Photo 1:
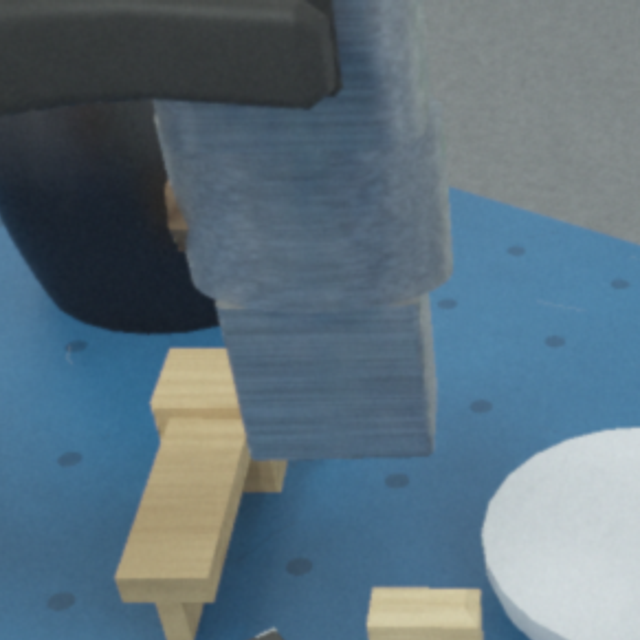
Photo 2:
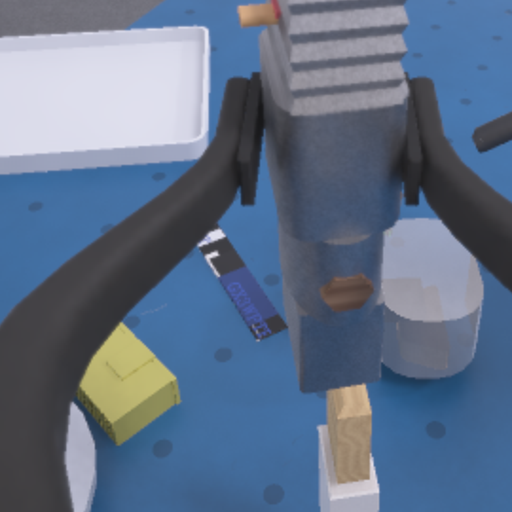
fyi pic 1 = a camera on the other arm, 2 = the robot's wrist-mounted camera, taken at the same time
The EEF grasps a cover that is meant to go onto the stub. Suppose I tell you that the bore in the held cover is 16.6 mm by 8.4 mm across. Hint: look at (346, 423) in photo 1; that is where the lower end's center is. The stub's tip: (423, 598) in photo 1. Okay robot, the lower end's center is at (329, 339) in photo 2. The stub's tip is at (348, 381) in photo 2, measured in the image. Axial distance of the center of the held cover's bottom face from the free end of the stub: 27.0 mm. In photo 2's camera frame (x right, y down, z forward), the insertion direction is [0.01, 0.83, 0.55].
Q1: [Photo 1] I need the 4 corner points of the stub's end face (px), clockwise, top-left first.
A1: (383, 588), (465, 589), (464, 608), (380, 607)

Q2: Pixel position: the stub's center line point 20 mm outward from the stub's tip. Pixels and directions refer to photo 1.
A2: (413, 492)

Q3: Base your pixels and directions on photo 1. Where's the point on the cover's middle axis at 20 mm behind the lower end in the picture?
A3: (326, 290)

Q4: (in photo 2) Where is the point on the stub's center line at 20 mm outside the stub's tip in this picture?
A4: (349, 323)

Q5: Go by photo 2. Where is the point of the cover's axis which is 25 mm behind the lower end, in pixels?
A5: (329, 251)

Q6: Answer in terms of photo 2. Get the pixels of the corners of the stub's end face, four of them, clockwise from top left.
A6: (335, 360), (352, 358), (362, 402), (344, 404)

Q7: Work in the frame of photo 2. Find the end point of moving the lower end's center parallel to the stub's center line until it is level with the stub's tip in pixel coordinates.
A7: (330, 418)

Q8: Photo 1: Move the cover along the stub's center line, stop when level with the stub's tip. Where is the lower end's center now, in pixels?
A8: (366, 571)

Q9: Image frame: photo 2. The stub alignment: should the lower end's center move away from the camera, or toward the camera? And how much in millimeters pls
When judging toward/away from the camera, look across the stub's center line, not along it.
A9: 10 mm away

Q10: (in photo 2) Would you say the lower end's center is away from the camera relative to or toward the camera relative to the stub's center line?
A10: Toward

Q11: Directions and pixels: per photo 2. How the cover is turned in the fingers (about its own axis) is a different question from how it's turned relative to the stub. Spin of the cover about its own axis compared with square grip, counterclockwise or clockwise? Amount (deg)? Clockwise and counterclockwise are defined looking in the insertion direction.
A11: 11° counterclockwise

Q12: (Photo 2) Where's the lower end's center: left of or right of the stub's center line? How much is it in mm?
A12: 4 mm left

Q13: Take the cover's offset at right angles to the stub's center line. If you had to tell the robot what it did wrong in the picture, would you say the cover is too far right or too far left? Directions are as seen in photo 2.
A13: I'd say it's too far left.

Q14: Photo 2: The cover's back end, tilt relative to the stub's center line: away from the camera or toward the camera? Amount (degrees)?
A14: 1° toward

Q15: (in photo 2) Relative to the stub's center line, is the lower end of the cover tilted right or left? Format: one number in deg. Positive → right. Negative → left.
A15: 0
